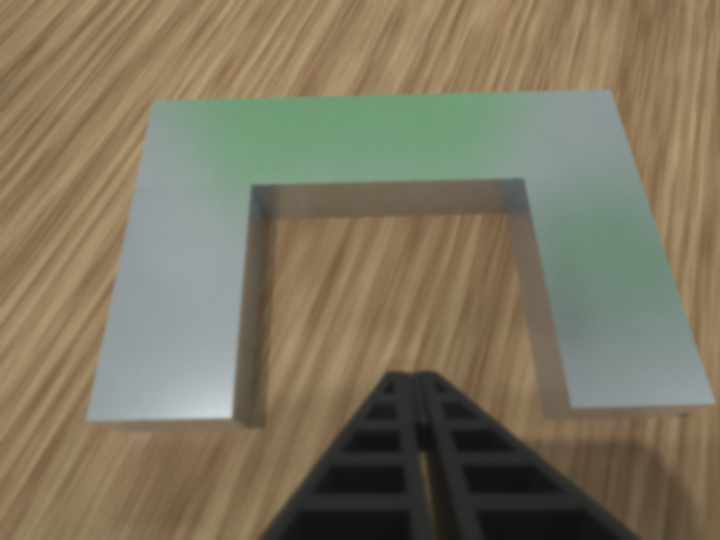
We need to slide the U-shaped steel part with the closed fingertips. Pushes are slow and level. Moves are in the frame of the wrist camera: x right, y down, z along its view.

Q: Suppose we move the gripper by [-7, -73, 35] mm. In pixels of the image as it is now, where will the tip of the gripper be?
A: [370, 94]

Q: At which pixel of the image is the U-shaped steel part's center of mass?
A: [387, 218]

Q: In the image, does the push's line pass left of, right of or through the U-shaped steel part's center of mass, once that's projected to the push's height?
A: Through it

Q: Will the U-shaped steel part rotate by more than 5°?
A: No

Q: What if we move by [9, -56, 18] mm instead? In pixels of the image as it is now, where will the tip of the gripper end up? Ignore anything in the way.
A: [440, 138]

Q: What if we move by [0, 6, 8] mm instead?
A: [407, 406]

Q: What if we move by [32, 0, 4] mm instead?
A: [555, 381]
